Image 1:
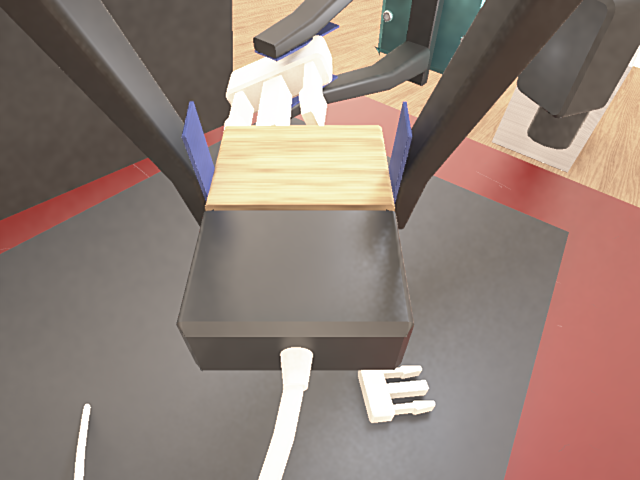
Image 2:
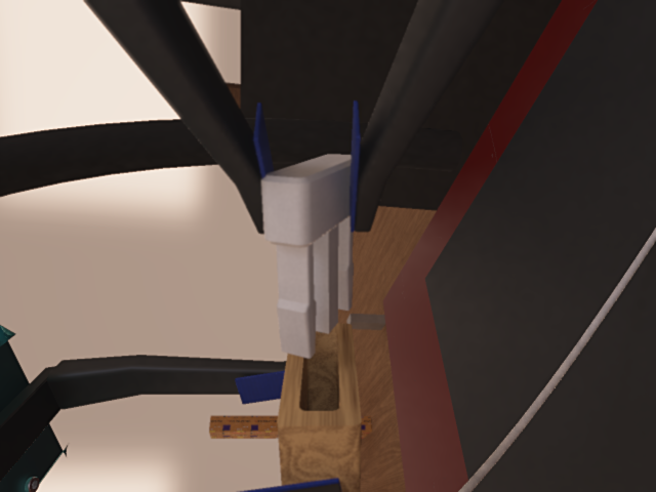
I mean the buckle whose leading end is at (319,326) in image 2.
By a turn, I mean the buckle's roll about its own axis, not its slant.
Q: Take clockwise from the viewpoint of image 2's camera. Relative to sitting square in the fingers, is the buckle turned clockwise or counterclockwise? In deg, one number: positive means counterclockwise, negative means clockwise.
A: -23
